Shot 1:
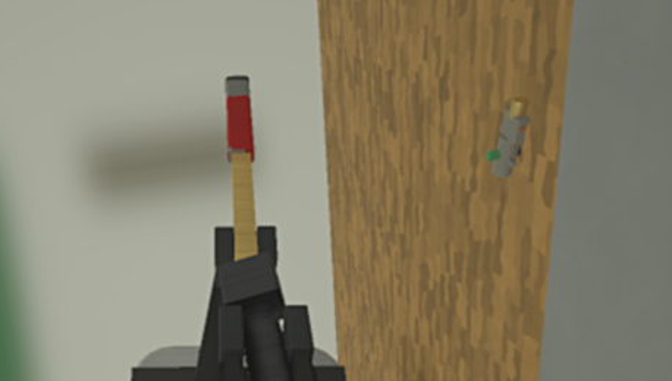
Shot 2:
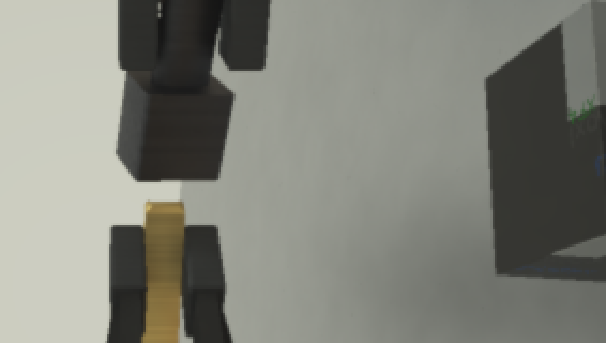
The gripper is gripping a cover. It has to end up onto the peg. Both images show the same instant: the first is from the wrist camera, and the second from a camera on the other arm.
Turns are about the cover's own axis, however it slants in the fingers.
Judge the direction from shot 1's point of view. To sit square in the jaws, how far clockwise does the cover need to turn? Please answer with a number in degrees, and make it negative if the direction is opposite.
+16

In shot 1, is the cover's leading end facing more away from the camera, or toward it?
away

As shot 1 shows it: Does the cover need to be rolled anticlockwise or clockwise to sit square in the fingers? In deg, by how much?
16° clockwise

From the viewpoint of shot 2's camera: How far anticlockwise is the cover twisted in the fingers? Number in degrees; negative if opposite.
+16

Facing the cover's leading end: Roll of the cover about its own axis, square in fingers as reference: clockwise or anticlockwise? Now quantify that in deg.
16° clockwise
